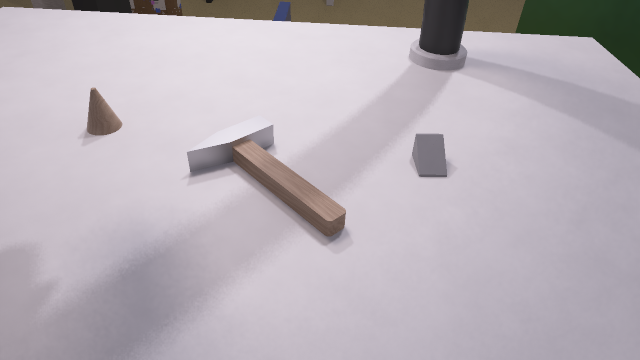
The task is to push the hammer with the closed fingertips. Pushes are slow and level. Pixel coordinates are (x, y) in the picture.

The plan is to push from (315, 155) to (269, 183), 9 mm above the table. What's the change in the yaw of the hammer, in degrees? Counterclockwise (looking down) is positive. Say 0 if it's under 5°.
-19
